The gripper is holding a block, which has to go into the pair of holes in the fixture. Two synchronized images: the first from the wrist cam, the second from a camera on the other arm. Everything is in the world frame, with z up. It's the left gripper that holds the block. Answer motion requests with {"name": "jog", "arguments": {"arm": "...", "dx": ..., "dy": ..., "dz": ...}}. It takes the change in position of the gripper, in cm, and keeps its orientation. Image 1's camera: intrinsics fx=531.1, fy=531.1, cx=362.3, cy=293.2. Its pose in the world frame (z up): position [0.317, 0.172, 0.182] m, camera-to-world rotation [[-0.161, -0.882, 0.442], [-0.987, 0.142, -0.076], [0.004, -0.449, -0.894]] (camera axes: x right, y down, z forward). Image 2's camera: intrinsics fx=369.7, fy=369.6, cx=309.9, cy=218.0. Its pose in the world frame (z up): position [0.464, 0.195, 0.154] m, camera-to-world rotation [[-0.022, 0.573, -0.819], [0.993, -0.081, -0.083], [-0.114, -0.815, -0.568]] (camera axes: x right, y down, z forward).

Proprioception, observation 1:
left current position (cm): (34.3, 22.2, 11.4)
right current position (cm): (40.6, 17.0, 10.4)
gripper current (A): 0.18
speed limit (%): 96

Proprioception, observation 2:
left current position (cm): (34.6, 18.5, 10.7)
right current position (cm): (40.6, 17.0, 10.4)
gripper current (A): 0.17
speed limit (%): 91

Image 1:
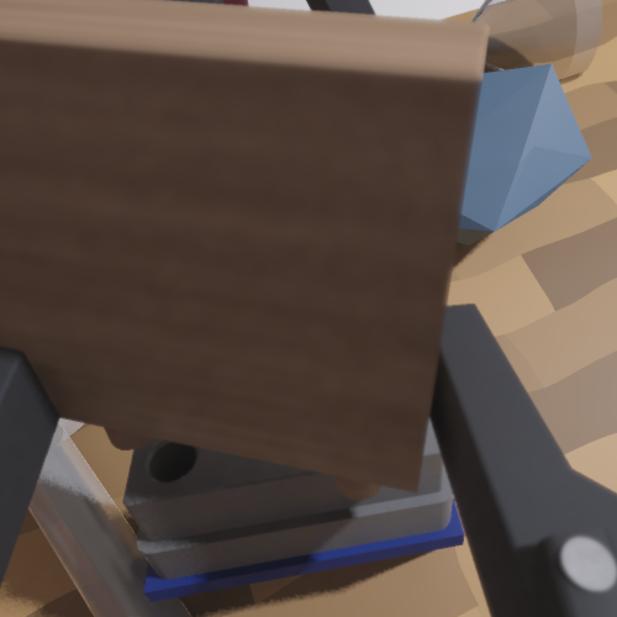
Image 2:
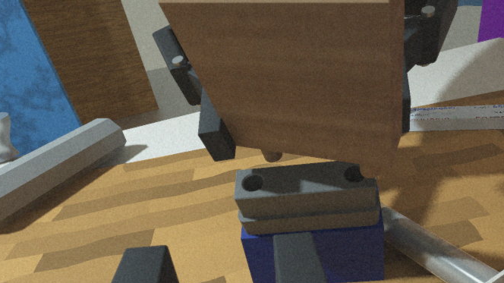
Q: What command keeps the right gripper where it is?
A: {"name": "jog", "arguments": {"arm": "right", "dx": 0.0, "dy": 0.0, "dz": 0.0}}
